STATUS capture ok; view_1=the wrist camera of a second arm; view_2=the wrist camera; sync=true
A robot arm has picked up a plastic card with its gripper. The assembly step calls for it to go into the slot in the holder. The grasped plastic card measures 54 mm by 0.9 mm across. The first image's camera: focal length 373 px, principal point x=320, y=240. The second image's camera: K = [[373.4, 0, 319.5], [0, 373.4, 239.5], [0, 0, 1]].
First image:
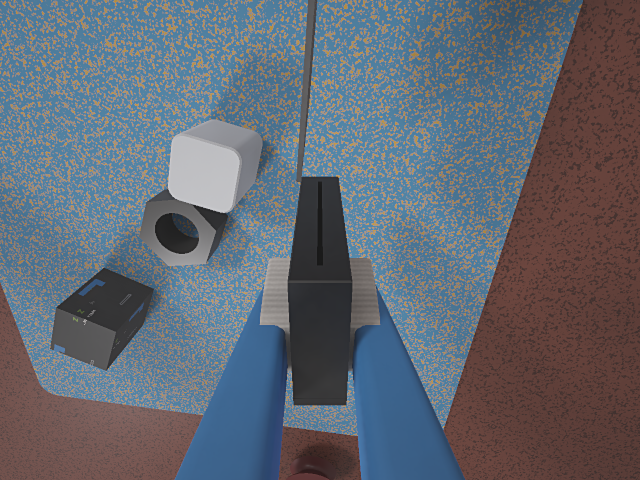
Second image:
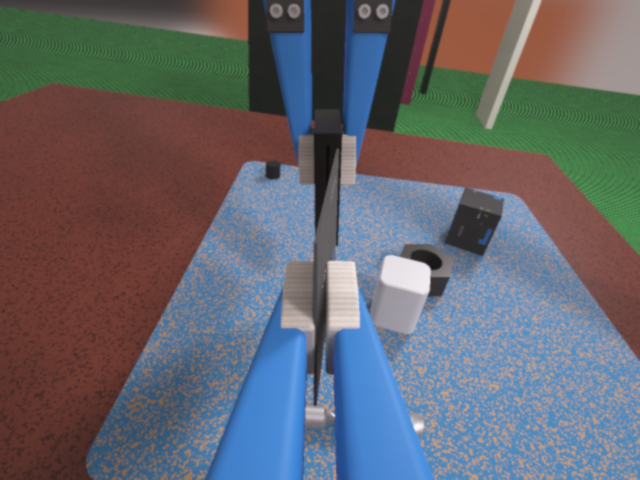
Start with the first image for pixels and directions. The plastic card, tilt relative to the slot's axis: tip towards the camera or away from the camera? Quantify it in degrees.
7 degrees away
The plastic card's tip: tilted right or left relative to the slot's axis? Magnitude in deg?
5 degrees left
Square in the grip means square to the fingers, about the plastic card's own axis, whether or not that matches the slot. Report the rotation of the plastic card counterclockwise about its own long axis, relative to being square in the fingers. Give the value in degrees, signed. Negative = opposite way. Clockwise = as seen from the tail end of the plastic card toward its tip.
0
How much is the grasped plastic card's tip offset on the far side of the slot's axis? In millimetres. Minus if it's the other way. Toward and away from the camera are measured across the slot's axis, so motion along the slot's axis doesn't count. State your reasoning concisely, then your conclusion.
The first image: tip at x=304, y=129, slot at x=319, y=214
The second image: tip at x=336, y=207, slot at x=327, y=194
Let g be the gap along the axis, d the offset away from the first image's camera, and s the offset to the right in the first image
s ≈ -3.8 mm
In the first image it looks 19.8 mm out along the axis: 0.91 g + 0.42 d + 0.01 s = 19.8
In the second image it looks 5.7 mm out along the axis: 0.47 g + 0.88 d - 0.02 s = 5.7
Solving: g = 25.0 mm, d = -7.0 mm
So: -7.0
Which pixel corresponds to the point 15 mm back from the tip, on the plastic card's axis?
x=309, y=60
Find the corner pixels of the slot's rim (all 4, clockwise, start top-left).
x=318, y=182, x=321, y=182, x=322, y=263, x=317, y=263
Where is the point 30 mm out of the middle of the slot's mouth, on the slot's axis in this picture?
x=319, y=102
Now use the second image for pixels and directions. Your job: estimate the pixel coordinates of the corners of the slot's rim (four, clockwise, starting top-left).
x=326, y=147, x=329, y=147, x=327, y=236, x=325, y=236
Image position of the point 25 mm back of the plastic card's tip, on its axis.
x=332, y=231
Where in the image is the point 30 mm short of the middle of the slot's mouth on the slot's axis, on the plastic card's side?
x=328, y=225
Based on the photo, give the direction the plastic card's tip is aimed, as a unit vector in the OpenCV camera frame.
[0.10, -0.46, 0.88]
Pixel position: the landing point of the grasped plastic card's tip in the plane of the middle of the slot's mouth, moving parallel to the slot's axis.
x=334, y=182
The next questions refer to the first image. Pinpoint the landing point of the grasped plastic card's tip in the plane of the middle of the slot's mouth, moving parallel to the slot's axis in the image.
x=306, y=225
